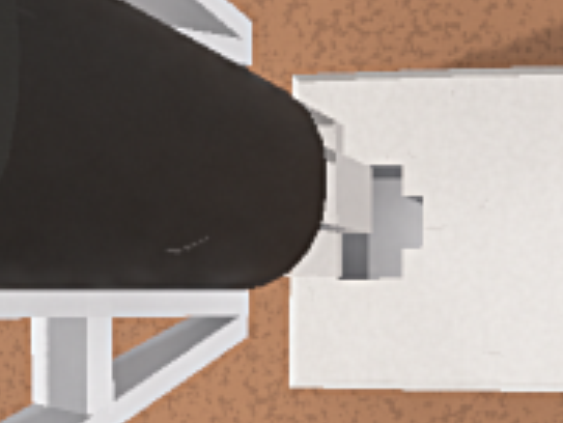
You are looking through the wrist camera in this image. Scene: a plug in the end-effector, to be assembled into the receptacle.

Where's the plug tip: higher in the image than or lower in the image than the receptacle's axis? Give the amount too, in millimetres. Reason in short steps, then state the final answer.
Tip at (302,201), receptacle at (369,222)
Gap along the axis ≈ 36.8 mm
Pushed straight in, it lands at (398,228)
Its miss has a component of 6.9 px toward the bottom of the picture
Scale that way ≈ 9.35 px/mm
Offset = 6.9 / 9.35 = 0.7 mm
=> Lower, 0.7 mm
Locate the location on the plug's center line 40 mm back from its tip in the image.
(57,137)
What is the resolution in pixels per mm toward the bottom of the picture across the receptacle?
9.3
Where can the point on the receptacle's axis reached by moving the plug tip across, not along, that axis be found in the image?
(263,193)
